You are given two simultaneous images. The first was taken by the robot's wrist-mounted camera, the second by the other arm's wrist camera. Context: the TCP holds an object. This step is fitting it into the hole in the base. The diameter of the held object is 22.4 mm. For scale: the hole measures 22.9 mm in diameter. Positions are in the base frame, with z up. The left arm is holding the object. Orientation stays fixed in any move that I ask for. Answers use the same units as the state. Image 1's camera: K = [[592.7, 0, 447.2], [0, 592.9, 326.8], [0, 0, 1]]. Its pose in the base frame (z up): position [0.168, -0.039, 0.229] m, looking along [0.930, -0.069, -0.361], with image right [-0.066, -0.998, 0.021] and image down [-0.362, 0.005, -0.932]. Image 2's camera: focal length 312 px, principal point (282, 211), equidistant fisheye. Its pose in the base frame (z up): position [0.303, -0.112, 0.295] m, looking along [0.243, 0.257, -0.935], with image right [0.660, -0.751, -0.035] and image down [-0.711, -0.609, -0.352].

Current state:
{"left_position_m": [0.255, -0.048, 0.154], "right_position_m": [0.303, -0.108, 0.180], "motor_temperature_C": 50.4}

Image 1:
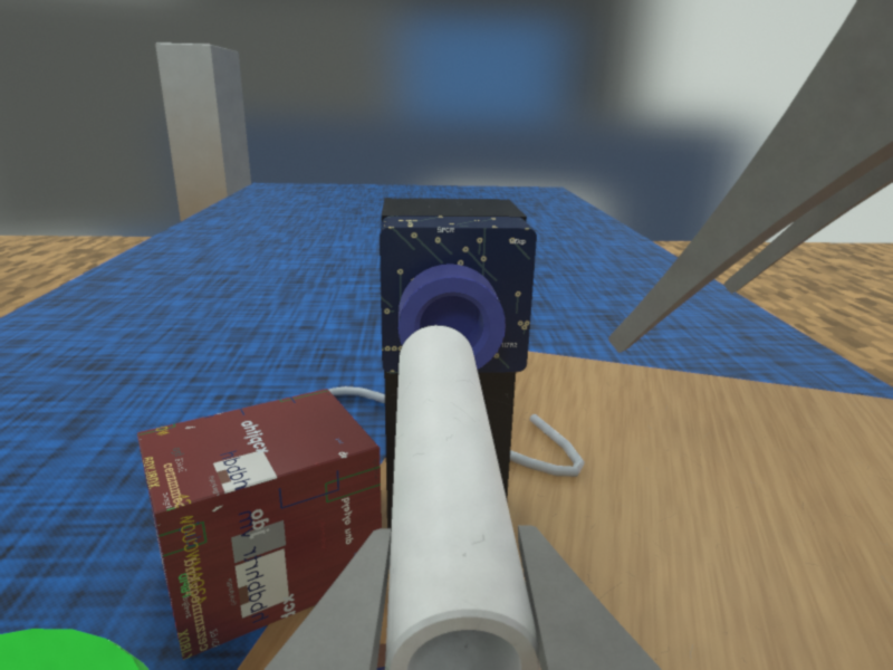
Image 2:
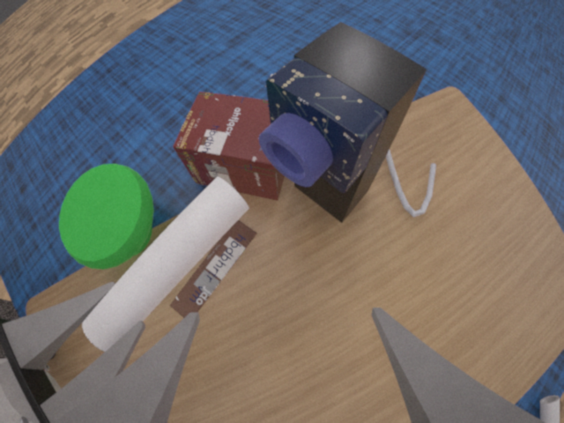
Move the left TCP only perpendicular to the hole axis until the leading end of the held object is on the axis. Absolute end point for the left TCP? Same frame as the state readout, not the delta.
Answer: [0.255, -0.055, 0.152]
